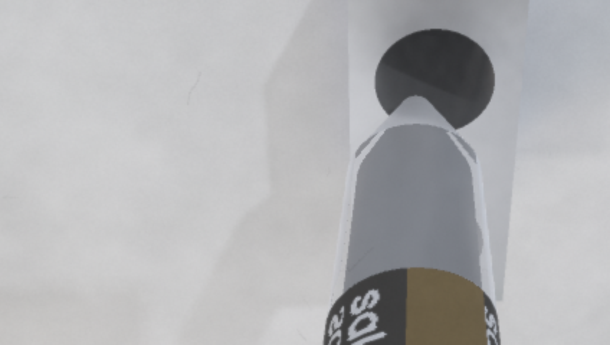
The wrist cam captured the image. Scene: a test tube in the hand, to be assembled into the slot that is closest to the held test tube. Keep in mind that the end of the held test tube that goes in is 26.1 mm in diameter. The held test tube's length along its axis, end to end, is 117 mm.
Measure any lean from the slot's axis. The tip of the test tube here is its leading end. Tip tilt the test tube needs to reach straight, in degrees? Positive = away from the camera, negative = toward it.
+4°
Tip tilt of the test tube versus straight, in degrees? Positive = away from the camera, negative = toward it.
-4°
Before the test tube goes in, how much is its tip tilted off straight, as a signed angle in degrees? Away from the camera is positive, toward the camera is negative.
-4°
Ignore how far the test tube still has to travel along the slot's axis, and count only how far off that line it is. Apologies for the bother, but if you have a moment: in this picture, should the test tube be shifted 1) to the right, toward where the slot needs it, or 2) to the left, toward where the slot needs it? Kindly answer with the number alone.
1
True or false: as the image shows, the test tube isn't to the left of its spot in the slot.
False
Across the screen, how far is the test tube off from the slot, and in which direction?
4 mm to the left
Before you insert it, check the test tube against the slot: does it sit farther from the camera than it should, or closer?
Farther
